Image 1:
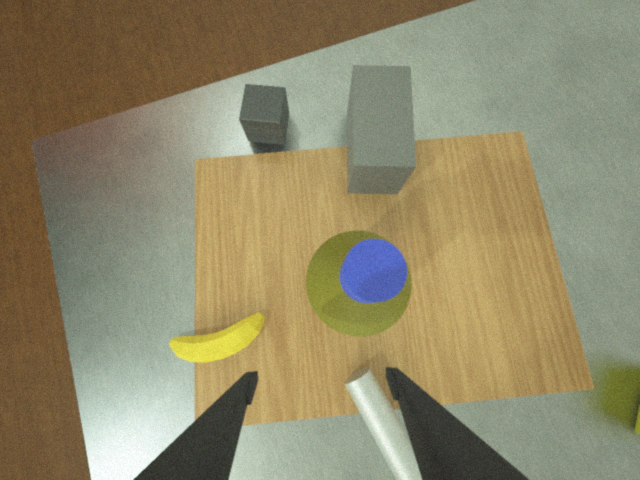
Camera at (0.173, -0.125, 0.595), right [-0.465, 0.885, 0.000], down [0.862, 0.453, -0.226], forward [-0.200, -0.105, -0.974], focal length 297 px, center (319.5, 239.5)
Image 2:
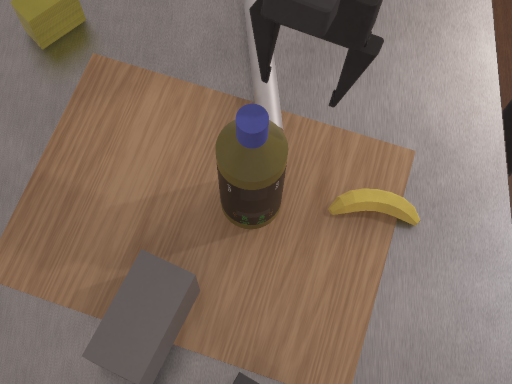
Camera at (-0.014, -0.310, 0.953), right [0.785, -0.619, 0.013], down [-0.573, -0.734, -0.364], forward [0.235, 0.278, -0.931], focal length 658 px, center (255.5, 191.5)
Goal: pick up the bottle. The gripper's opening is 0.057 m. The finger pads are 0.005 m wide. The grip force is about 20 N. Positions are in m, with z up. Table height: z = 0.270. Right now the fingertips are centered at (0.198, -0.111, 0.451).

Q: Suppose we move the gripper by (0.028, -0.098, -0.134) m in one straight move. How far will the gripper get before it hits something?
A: All the way

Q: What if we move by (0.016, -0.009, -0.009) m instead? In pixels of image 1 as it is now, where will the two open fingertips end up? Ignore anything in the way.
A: (228, 393) and (349, 390)

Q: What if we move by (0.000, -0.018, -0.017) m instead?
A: (233, 349) and (345, 346)
